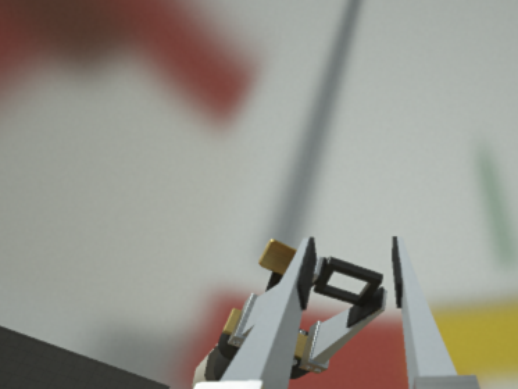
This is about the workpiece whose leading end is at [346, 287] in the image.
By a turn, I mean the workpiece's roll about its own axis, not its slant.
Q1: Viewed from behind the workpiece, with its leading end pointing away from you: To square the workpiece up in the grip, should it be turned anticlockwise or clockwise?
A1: Anticlockwise
